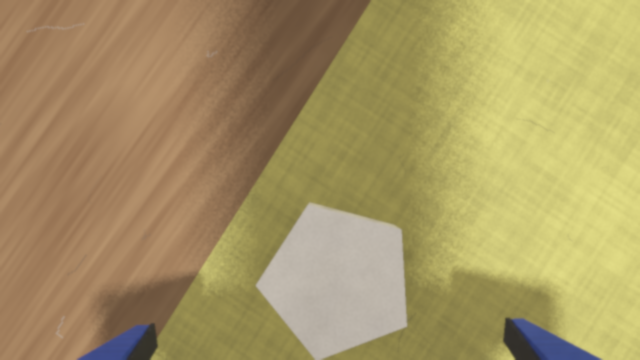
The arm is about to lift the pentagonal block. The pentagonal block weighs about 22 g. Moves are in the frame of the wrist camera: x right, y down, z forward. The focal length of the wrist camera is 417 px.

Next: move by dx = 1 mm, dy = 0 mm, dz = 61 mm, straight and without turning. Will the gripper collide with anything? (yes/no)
yes

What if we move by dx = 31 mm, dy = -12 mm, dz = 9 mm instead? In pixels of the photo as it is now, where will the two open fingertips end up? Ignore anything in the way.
(284, 276) and (603, 270)

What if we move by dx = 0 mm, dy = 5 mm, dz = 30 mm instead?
(193, 315) and (461, 311)

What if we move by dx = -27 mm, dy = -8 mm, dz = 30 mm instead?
(110, 273) and (377, 268)
